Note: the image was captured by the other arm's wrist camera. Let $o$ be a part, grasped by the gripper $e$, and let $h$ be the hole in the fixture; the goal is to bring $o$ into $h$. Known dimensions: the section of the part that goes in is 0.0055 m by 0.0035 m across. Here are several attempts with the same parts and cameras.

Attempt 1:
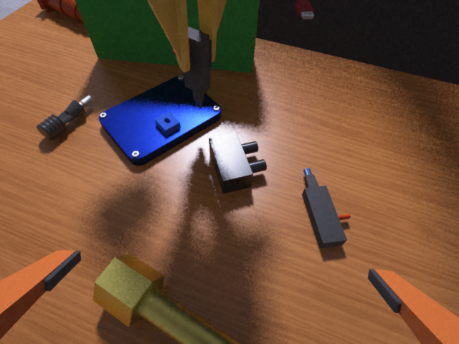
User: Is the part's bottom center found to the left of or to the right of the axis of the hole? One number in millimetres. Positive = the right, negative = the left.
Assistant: +26.8
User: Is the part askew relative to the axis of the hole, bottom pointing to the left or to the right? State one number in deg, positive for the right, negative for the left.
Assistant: -1
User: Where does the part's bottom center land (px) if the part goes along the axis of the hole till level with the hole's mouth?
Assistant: (200, 116)
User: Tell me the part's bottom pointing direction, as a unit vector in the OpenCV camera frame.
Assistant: [-0.04, 0.55, 0.83]

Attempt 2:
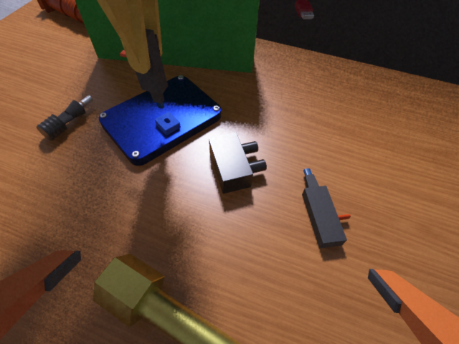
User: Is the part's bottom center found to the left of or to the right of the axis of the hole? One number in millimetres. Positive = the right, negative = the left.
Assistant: -2.3
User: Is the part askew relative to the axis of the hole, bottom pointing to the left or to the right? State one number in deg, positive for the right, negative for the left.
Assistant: +3
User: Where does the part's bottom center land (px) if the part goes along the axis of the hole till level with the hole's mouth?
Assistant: (164, 122)
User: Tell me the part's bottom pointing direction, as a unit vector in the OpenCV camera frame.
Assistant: [0.04, 0.56, 0.83]

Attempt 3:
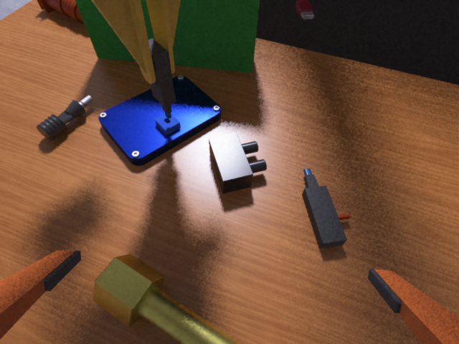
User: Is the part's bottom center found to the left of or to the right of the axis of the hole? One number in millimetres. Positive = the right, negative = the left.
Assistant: +1.7
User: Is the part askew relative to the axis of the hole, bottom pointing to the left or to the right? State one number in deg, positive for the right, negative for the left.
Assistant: +1
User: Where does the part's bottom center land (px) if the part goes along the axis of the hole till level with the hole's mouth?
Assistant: (169, 123)
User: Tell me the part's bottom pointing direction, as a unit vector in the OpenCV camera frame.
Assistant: [-0.01, 0.56, 0.83]

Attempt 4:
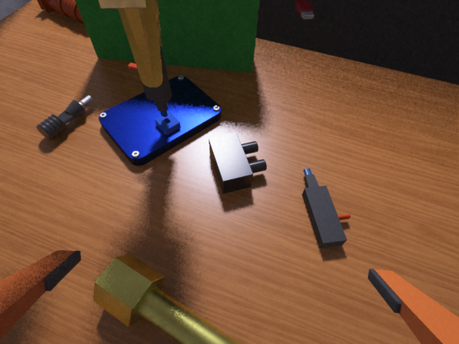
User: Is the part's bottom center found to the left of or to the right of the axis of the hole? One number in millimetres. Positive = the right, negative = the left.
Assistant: -1.2
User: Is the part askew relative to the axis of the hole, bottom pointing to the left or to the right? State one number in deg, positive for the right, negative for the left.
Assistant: +2
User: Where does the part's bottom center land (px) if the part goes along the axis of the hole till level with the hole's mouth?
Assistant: (165, 118)
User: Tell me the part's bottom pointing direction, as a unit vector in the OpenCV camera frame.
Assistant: [0.01, 0.56, 0.83]

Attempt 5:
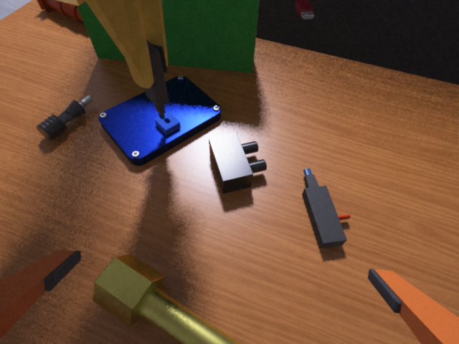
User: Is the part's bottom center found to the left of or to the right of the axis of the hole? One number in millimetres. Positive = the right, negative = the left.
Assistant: -3.2
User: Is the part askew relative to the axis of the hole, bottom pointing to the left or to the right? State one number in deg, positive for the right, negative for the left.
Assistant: 0
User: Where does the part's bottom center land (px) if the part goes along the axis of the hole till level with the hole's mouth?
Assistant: (163, 124)
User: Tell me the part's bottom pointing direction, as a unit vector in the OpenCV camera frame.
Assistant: [-0.02, 0.56, 0.83]
